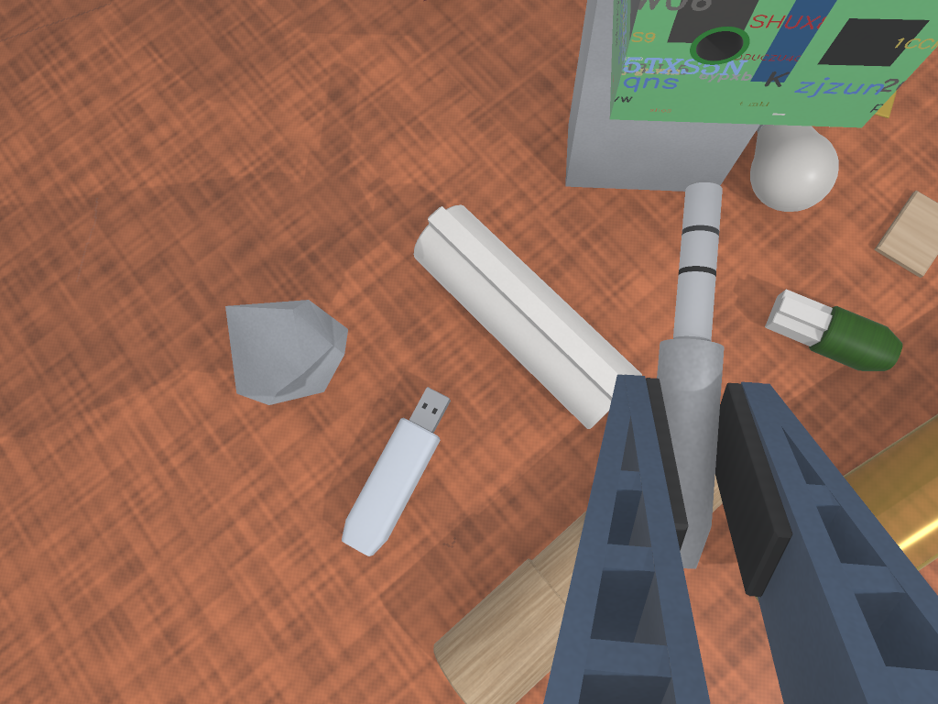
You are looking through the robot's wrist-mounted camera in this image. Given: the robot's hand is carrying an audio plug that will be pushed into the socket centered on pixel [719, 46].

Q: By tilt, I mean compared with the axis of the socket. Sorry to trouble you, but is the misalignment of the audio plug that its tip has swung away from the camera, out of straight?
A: No

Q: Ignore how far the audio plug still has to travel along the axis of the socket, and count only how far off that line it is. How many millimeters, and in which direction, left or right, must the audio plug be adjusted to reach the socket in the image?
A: 3 mm, right

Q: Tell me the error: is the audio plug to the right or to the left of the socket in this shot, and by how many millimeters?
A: To the left, 3 millimeters

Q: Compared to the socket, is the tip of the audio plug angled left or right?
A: Right.

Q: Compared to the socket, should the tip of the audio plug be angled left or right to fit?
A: Left.

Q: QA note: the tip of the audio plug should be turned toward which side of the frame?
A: Left

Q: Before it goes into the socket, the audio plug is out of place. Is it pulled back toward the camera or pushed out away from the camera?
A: Pushed out

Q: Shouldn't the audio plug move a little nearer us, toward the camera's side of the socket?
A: Yes

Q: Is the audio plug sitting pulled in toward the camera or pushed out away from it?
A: Pushed out away from the camera, 20 mm.
